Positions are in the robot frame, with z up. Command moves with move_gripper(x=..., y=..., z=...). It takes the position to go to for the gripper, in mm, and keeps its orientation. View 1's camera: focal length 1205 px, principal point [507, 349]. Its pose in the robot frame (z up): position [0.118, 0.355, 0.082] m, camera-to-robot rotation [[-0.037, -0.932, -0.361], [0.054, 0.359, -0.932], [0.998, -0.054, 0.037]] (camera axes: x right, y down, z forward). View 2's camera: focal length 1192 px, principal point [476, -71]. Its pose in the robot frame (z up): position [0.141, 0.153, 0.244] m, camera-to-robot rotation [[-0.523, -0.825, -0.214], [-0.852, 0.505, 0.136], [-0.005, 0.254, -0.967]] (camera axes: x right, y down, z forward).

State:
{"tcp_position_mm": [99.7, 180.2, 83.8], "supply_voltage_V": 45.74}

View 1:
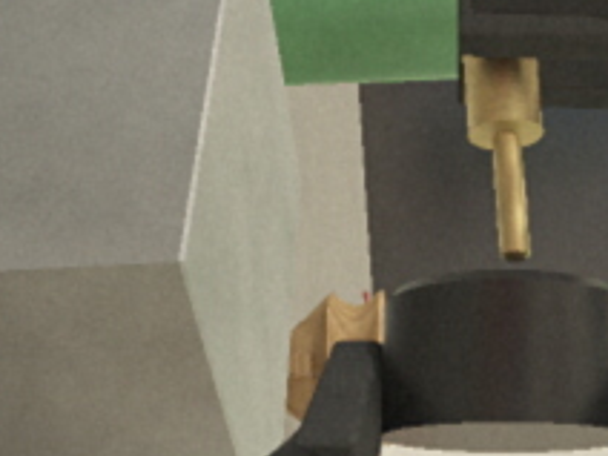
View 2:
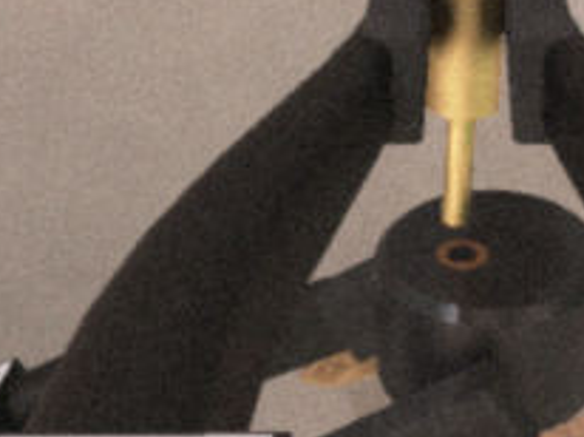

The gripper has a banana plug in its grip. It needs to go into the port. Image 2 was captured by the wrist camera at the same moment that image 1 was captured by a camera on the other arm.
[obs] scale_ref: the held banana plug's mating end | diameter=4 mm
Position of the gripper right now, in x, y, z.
[99.7, 180.2, 83.8]
